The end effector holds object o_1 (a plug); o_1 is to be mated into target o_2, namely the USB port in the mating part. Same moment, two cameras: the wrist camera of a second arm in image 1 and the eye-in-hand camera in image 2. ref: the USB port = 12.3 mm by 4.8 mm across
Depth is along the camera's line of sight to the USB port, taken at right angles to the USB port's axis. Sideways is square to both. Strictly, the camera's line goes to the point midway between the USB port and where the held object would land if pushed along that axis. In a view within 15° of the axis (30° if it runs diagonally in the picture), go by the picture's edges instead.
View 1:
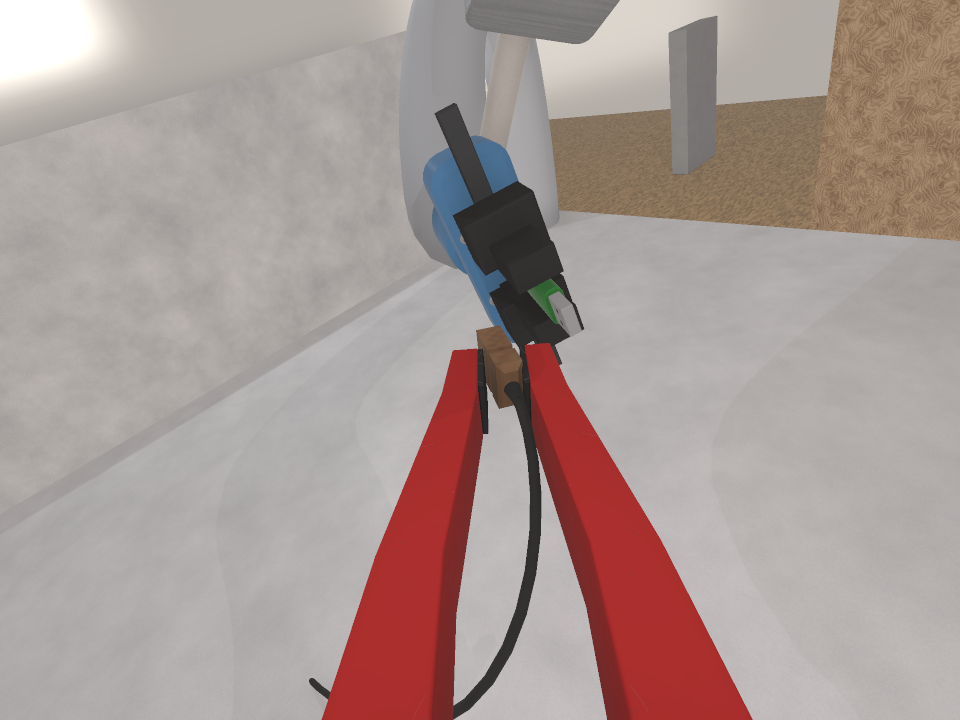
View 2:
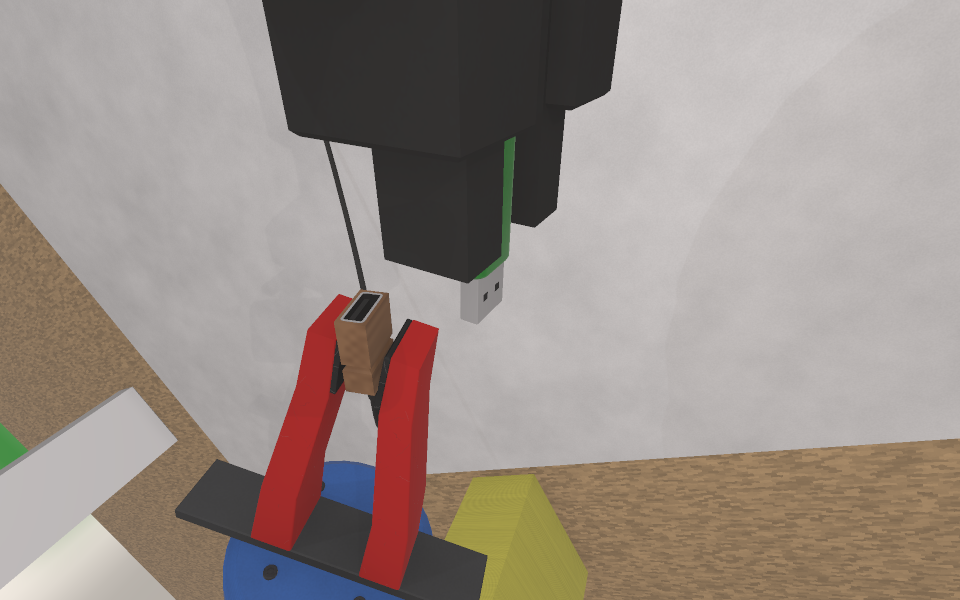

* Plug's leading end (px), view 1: (571, 321)
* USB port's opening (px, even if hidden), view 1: (489, 348)
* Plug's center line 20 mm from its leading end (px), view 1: (550, 298)
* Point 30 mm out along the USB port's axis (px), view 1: (468, 309)
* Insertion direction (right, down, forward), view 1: [0.25, 0.50, -0.83]
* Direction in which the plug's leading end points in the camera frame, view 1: [0.25, 0.50, -0.83]
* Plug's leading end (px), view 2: (482, 309)
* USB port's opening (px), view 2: (362, 306)
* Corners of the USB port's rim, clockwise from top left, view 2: (363, 293), (380, 295), (361, 321), (342, 319)
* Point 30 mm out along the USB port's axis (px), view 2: (346, 190)
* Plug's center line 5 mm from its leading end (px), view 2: (482, 291)
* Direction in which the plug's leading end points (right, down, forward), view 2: [-0.02, 0.85, 0.53]
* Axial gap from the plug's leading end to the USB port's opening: 4.3 mm
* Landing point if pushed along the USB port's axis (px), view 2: (481, 325)
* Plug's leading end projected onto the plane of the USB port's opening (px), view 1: (576, 326)

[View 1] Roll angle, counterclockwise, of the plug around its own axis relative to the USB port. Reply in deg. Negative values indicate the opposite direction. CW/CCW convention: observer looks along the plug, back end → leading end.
-19

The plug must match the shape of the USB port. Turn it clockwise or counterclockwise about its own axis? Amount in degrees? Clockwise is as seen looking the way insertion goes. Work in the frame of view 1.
19° counterclockwise

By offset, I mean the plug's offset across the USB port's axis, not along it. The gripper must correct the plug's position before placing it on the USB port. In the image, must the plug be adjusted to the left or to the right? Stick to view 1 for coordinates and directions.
To the left

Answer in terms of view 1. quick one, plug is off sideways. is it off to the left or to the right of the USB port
to the right

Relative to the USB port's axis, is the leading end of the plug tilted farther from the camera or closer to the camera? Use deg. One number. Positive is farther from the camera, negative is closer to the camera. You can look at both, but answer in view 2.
0

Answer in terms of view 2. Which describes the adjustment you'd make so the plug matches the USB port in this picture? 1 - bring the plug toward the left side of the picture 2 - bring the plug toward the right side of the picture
1

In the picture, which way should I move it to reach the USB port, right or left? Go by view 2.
left
